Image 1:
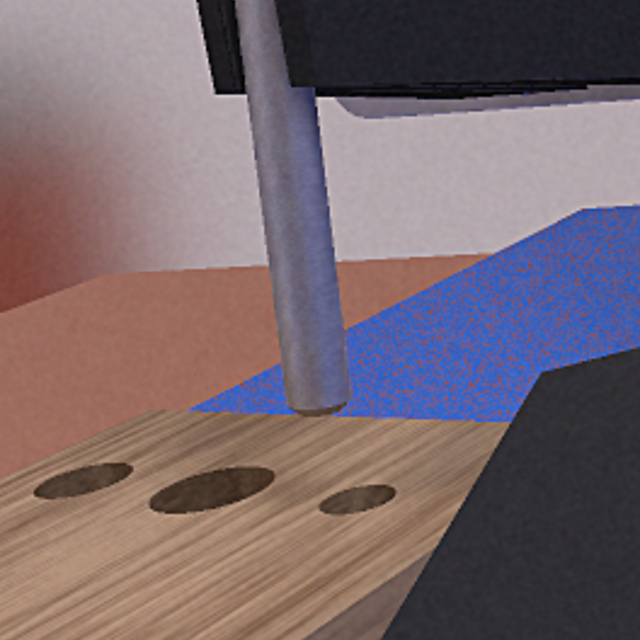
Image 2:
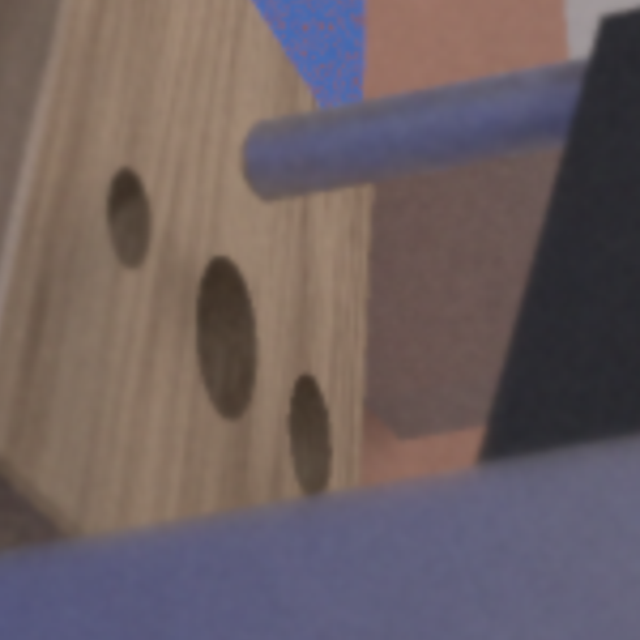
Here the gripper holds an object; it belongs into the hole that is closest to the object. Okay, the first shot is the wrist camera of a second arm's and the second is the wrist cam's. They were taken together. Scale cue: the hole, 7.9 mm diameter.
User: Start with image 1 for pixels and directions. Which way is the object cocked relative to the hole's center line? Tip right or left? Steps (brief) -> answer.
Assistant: Tip at (320, 410)
30 mm back along its center line: (282, 106)
If it were straight, that would be at (261, 110)
The difference has a component of 21.7 px right
At about 10.74 px/mm, that's 21.7 / 10.74 = 2.0 mm
Its back end leans asin(2.0 / 30) = 4° that way, so its tip points left
Answer: Left

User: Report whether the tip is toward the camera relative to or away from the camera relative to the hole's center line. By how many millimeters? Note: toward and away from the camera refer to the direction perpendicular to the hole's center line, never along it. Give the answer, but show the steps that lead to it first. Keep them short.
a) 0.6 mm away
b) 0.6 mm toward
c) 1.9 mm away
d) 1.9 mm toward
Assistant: Image 1: tip at (320, 410), hole at (357, 499)
Image 2: tip at (252, 163), hole at (129, 218)
Let g be the gap along the axis, d the offset away from image 1's camera, and s the offset to the right in image 1
s ≈ -1.9 mm
In image 1 it looks 9.3 mm out along the axis: 0.95 g + 0.32 d = 9.3
In image 2 it looks -2.2 mm across the axis (down is positive): 0.99 d + 0.15 s = -2.2
Solving: g = 10.4 mm, d = -1.9 mm
Answer: d
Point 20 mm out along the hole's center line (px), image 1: (320, 309)
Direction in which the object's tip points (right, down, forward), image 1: [0.09, 0.98, 0.18]
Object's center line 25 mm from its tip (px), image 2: (540, 108)
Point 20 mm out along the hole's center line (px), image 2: (360, 170)
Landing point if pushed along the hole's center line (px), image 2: (135, 187)
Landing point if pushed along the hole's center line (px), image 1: (340, 509)
